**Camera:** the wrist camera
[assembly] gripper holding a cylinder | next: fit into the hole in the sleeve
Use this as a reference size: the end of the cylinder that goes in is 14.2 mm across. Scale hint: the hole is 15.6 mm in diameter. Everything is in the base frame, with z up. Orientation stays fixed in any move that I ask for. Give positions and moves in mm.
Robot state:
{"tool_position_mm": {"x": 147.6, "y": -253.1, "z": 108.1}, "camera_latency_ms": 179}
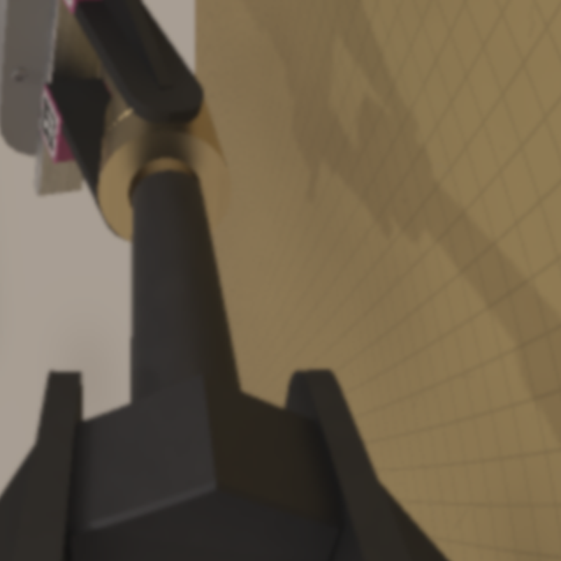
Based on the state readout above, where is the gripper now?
{"x": 147.6, "y": -253.1, "z": 108.1}
